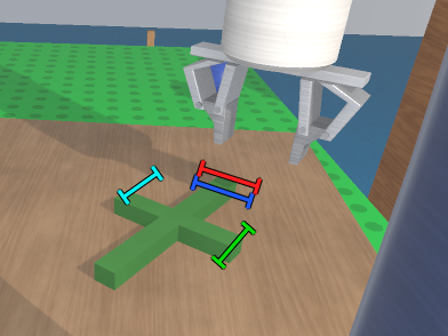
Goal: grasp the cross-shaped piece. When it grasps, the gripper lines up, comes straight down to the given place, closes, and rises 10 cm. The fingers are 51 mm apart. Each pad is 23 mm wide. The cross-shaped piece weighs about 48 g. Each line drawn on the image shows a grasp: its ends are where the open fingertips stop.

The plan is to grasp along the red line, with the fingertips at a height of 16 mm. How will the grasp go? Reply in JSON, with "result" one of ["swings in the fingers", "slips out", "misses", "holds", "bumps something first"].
{"result": "misses"}
